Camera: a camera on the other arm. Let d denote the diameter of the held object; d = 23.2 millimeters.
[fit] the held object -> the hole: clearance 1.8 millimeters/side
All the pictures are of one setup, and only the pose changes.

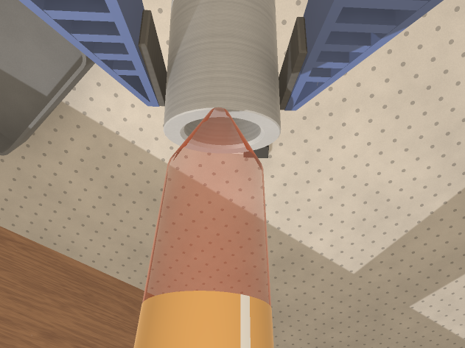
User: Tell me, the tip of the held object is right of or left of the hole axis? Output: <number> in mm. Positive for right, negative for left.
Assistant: -1.1
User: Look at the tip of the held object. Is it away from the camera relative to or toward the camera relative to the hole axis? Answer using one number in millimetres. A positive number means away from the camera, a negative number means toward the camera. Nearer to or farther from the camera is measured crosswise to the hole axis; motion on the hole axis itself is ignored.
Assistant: -20.5
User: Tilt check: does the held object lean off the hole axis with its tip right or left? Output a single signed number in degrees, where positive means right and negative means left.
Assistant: 2
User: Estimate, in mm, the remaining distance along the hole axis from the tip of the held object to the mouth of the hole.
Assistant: 2.2 mm

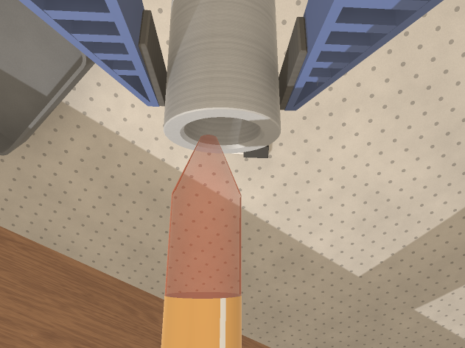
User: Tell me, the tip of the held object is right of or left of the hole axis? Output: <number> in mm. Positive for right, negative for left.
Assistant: -4.8
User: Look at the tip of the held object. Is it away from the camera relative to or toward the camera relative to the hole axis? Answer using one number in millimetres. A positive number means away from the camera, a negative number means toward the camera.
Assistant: 2.3
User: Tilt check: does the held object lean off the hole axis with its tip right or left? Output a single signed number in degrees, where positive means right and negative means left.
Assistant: 1
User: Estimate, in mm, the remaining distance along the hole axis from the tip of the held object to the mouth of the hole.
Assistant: 0.2 mm

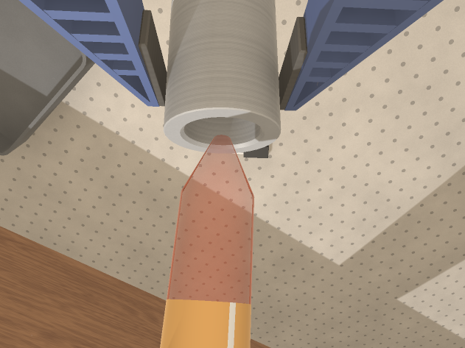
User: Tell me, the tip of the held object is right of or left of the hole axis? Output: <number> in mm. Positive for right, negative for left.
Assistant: -0.1
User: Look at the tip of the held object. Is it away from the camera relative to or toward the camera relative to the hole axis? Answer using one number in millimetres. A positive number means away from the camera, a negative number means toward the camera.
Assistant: -0.8
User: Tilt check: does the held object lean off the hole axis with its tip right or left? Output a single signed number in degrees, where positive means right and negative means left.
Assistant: 4
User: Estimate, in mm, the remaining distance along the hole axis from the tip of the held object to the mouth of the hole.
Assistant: 1.8 mm

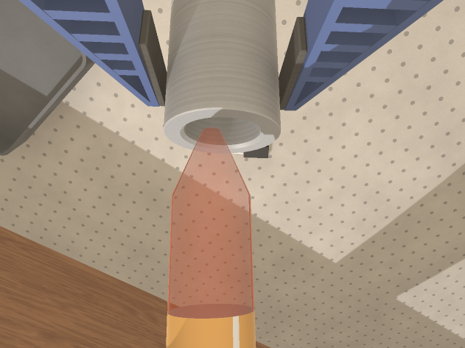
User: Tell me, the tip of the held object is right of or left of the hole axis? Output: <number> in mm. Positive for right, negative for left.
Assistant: -3.7
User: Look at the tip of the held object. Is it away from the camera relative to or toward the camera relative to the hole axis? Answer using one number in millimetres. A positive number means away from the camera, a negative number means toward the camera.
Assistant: -10.3
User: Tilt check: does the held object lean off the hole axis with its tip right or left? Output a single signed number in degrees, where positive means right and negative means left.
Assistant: -1
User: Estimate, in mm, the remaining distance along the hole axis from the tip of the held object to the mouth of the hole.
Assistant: 2.9 mm

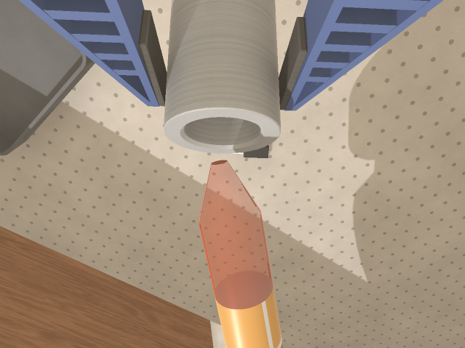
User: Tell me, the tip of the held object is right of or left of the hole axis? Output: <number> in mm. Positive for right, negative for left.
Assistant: -1.1
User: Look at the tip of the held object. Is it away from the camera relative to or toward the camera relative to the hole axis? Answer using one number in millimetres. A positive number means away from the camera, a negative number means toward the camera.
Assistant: 2.7
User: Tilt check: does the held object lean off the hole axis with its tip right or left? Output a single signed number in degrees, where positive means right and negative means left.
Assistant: -11
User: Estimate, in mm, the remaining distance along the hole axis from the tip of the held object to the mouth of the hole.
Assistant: 9.0 mm

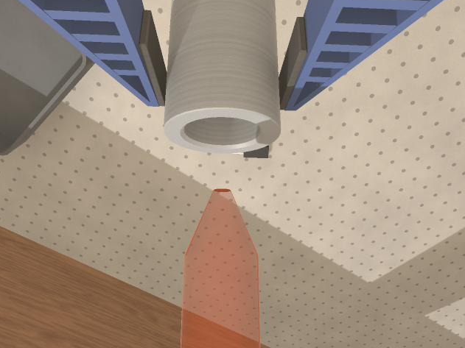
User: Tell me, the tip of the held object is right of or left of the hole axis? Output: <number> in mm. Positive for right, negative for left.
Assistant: 0.0
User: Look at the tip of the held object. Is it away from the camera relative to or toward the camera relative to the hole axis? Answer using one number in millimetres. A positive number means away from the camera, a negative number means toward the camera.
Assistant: 0.0
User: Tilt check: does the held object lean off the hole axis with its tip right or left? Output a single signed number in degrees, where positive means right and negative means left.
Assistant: 0
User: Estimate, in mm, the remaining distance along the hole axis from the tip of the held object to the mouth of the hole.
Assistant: 19.6 mm

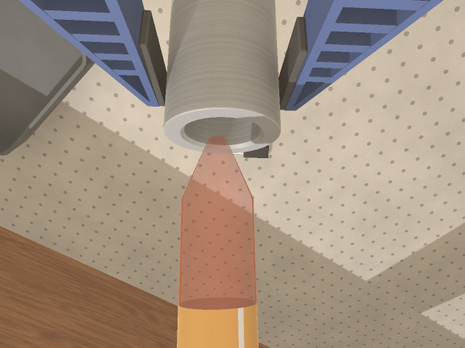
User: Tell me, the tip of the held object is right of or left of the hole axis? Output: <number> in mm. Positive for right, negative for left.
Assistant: -1.7
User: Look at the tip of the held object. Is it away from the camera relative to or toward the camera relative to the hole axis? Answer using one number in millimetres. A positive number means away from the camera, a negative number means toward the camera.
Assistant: -2.2
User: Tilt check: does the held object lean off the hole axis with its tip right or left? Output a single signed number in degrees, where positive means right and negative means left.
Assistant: -1
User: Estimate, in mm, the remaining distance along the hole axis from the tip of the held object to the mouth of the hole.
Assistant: 2.2 mm

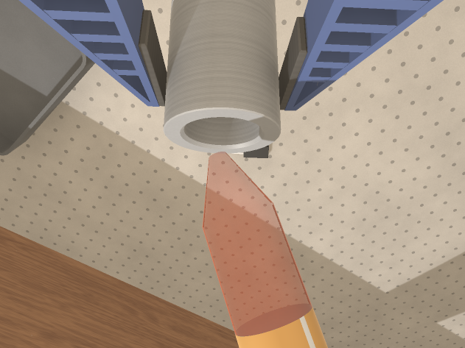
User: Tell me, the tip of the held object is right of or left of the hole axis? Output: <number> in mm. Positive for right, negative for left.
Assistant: -1.6
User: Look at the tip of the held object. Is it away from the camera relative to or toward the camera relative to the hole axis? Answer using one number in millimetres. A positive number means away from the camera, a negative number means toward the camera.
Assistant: -4.4
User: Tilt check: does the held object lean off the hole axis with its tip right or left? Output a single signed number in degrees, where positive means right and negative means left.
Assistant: -19
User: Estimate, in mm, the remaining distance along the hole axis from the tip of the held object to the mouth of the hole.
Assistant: 8.9 mm
